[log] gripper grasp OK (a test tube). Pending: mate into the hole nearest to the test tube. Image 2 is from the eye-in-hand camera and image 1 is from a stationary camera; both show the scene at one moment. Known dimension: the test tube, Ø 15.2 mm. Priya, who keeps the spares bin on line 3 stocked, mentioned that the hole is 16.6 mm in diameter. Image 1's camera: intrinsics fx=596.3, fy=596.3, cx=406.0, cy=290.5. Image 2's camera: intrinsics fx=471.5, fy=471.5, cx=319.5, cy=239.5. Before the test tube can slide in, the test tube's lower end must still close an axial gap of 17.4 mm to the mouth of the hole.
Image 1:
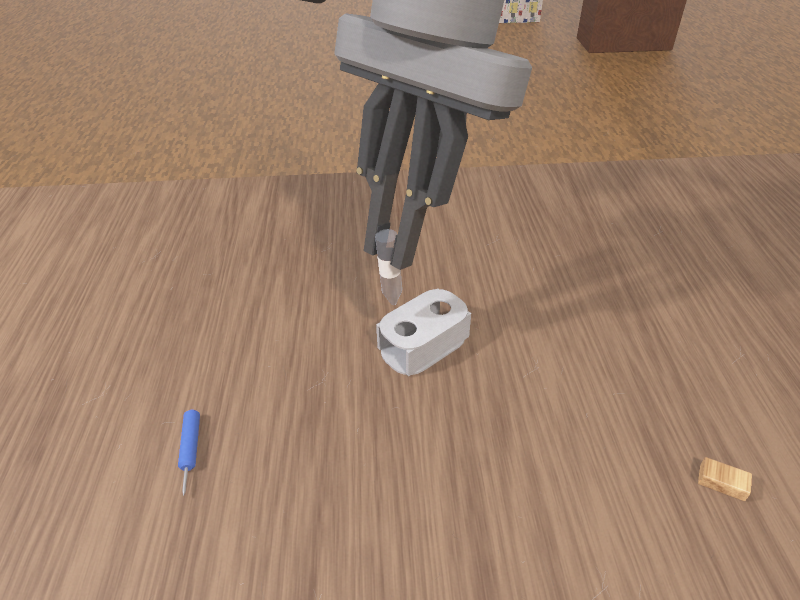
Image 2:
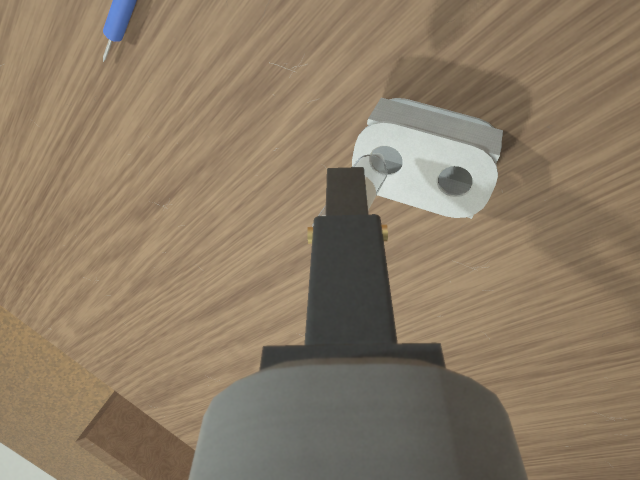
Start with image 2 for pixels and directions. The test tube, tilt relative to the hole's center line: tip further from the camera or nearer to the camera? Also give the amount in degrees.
2 degrees further
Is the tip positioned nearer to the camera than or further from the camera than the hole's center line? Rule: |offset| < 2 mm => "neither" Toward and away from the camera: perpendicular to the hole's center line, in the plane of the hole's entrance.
Nearer
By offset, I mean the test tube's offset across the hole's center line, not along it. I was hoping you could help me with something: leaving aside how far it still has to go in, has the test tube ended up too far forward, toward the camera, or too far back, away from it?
forward
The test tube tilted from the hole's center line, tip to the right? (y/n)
Yes
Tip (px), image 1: (393, 303)
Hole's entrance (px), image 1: (405, 327)
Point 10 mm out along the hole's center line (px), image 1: (405, 318)
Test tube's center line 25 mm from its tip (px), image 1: (390, 278)
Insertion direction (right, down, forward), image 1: [0.01, 0.74, 0.67]
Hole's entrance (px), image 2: (386, 161)
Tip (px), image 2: (379, 156)
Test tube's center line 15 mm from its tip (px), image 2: (369, 171)
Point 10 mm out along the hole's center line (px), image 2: (381, 171)
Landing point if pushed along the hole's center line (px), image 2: (388, 139)
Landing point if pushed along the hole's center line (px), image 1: (393, 320)
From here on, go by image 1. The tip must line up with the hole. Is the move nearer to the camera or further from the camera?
Nearer
